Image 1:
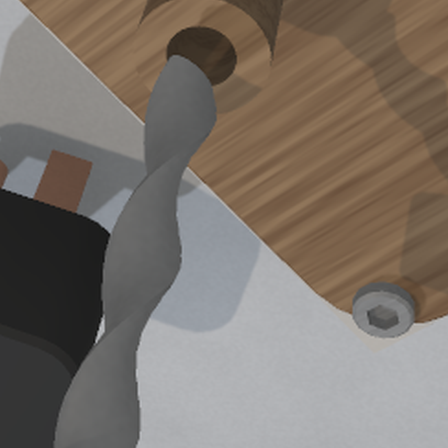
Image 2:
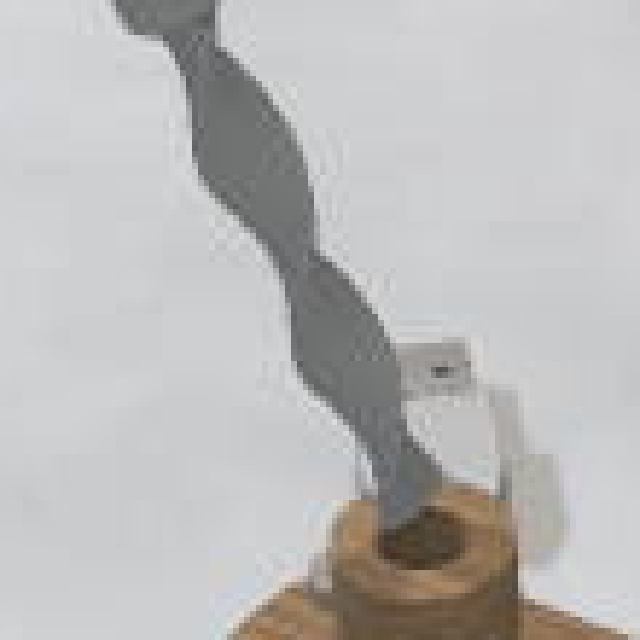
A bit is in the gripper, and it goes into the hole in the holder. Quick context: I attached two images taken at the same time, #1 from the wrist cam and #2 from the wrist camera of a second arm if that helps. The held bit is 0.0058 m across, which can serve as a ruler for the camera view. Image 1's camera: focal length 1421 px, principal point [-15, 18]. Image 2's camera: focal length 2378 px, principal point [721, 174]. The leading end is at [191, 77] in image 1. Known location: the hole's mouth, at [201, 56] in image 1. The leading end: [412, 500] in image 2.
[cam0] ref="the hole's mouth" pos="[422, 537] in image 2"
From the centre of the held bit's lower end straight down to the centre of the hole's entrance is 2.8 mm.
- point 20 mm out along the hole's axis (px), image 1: [164, 193]
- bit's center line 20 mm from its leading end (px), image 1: [139, 272]
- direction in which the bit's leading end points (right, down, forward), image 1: [0.29, -0.72, 0.64]
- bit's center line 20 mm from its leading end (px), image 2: [293, 252]
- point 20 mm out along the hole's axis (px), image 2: [406, 274]
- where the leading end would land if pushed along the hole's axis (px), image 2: [414, 534]
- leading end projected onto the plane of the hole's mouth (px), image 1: [195, 60]
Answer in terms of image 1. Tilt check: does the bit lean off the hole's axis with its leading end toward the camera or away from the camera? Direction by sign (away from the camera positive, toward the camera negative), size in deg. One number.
-17
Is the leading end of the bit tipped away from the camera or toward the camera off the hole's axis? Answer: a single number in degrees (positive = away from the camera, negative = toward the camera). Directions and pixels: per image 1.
-17
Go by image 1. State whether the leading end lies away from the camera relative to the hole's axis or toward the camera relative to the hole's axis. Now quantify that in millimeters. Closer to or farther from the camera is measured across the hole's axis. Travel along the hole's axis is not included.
0.5 mm away
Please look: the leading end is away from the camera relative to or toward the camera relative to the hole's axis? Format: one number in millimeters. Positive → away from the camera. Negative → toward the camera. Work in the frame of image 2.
+0.4
